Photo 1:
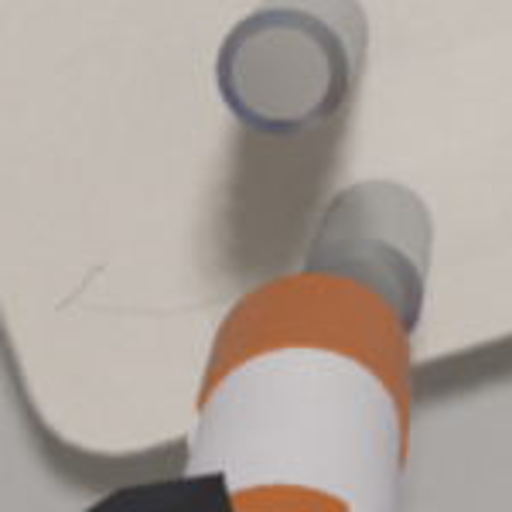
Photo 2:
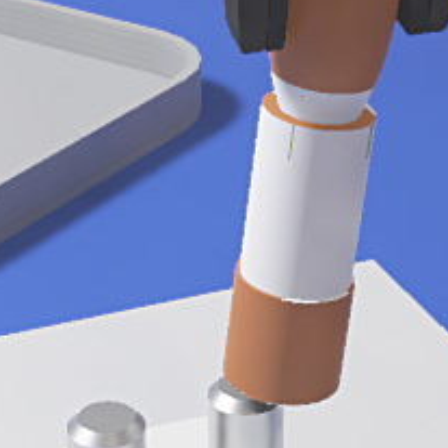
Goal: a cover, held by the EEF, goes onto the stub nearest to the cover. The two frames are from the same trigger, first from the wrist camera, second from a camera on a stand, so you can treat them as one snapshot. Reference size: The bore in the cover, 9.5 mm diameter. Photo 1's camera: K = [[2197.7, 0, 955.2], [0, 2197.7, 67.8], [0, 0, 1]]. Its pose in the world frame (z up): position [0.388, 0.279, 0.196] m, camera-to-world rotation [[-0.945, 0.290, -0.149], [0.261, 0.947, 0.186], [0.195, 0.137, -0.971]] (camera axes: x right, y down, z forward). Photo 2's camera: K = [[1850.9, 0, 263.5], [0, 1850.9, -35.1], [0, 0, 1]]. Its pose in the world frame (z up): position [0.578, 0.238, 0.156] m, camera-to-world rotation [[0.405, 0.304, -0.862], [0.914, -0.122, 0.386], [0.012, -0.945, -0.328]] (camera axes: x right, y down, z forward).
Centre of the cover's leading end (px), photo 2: (280, 376)
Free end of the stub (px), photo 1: (357, 302)
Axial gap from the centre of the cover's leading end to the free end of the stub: 3 mm
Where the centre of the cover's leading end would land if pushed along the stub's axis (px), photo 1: (315, 353)
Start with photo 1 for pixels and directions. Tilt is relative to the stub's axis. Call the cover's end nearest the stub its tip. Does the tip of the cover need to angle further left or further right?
Further right
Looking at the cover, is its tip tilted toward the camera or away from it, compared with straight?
toward
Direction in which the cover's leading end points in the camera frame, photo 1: [-0.22, -0.25, 0.94]
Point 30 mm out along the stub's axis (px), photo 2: (248, 145)
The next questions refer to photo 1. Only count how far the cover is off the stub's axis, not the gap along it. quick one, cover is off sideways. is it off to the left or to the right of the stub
to the left
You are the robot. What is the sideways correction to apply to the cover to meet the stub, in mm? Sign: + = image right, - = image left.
+2 mm
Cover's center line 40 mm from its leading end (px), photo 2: (328, 43)
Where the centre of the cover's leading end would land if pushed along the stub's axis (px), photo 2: (280, 397)
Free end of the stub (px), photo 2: (246, 384)
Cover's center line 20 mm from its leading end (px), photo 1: (291, 489)
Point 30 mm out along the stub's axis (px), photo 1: (320, 429)
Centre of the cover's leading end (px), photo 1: (311, 363)
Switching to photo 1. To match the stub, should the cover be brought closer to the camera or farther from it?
Closer
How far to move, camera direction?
4 mm toward the camera.
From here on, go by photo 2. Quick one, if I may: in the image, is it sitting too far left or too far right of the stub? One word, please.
right
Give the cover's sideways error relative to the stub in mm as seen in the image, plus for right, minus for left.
+4 mm
